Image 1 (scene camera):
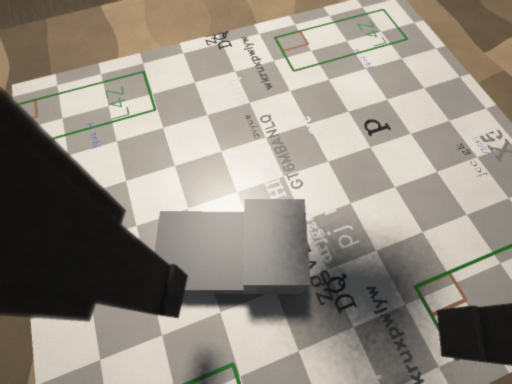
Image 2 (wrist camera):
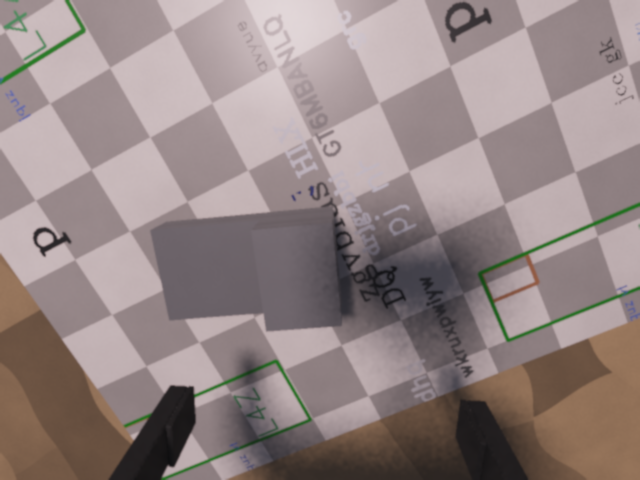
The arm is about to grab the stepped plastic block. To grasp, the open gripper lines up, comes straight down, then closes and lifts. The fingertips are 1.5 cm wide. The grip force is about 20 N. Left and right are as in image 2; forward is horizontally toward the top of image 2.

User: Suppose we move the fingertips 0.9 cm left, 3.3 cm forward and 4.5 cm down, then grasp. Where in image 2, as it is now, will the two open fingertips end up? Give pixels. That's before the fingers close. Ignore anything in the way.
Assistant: (202, 268) and (410, 276)

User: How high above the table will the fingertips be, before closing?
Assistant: 2.3 cm

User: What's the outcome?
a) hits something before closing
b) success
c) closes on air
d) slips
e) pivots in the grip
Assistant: b

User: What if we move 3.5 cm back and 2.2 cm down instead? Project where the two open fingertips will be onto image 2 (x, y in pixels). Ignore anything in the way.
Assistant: (220, 441) and (434, 453)

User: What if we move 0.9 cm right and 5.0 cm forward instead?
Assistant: (210, 263) and (500, 275)

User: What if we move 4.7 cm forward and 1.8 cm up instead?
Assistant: (159, 295) and (492, 309)

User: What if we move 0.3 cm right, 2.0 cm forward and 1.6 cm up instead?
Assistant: (183, 378) and (491, 394)
